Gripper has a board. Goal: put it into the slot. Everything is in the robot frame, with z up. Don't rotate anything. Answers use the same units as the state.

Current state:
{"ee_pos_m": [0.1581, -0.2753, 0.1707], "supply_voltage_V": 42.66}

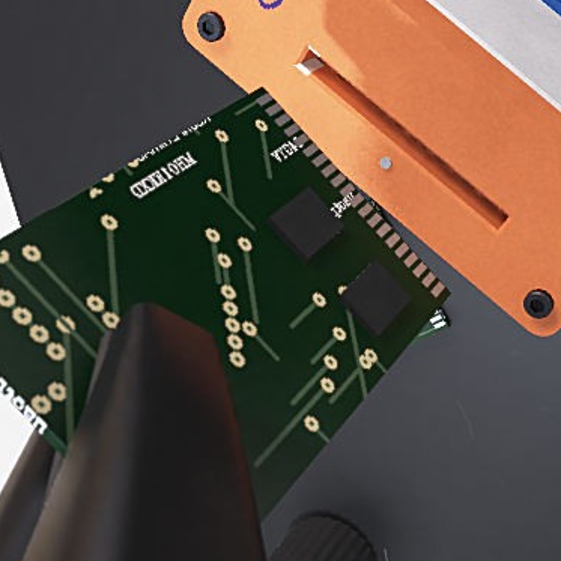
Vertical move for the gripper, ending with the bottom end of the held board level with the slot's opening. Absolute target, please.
[0.1581, -0.2753, 0.1499]
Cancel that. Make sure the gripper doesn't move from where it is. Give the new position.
[0.1581, -0.2753, 0.1707]
